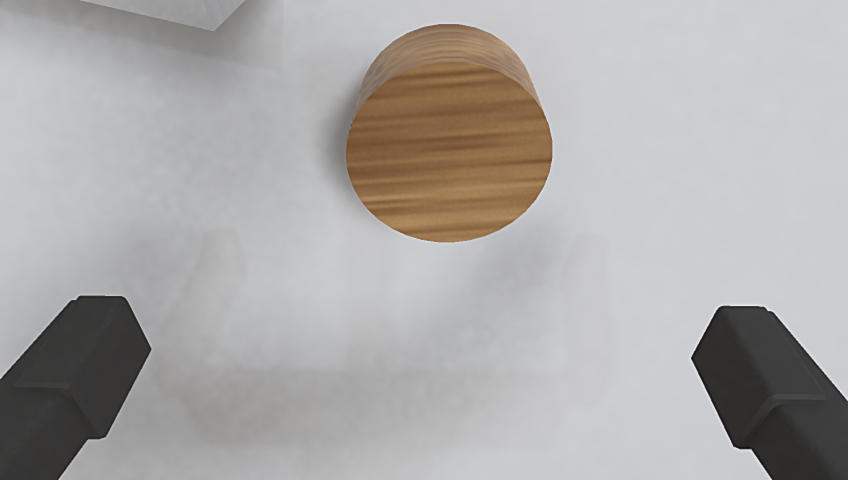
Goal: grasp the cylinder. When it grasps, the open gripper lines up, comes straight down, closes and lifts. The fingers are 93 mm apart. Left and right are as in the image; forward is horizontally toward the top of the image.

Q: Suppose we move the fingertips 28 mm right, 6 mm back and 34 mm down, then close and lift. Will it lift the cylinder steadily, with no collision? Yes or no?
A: No

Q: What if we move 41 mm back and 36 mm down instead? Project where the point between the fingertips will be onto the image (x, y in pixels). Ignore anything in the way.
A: [423, 326]

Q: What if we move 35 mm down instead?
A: [423, 204]
